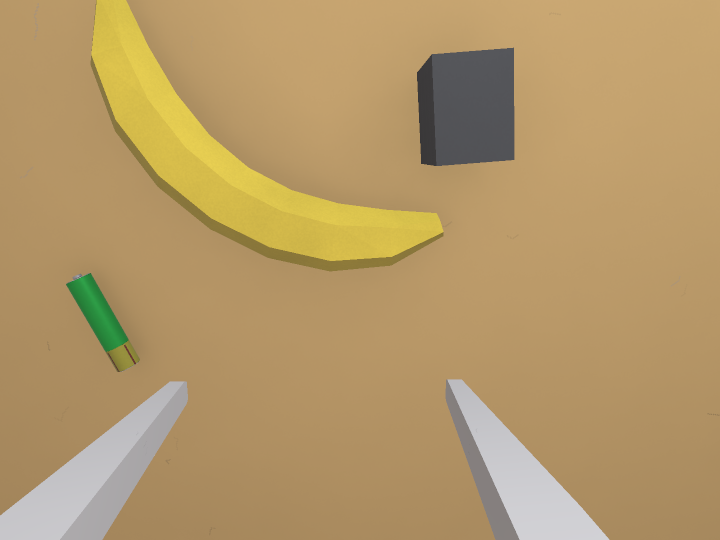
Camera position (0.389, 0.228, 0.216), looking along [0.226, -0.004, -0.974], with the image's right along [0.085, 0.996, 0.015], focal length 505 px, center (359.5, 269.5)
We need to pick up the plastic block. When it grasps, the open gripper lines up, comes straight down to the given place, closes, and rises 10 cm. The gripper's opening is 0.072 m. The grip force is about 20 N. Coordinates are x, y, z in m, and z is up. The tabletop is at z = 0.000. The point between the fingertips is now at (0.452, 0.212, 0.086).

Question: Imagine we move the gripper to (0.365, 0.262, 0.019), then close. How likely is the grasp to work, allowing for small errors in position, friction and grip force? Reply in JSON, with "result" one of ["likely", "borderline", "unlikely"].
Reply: {"result": "likely"}

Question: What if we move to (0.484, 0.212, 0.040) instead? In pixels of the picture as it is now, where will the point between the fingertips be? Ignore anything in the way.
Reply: (333, 411)

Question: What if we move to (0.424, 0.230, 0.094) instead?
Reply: (374, 296)

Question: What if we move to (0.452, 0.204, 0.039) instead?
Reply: (303, 333)

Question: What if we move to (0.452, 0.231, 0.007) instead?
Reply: (372, 302)

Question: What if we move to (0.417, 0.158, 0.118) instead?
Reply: (17, 325)
